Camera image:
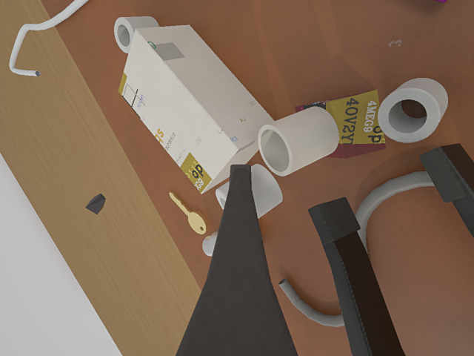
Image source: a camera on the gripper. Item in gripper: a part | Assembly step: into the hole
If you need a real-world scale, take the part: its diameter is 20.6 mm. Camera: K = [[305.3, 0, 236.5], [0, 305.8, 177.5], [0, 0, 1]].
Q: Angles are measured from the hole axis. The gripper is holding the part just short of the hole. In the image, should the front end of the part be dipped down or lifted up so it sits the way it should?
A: down
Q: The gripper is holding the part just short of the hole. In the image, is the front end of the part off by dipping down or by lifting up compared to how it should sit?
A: up
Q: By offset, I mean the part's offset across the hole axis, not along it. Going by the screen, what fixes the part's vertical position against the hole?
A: Bring it higher
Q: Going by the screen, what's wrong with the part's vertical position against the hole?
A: It's low
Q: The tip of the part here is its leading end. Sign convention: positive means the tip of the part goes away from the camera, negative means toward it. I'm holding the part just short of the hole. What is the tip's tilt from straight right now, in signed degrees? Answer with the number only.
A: -8
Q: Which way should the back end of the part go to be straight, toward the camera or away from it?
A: Toward the camera, by 8°.
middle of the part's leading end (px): (267, 183)
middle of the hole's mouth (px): (274, 150)
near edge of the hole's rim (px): (285, 144)
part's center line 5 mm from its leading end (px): (258, 189)
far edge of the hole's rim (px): (264, 156)
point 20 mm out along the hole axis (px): (238, 166)
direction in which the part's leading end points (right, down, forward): [0.80, -0.52, 0.28]
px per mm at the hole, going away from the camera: 1.2
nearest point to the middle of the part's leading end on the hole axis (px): (255, 159)
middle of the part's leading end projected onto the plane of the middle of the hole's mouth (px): (286, 174)
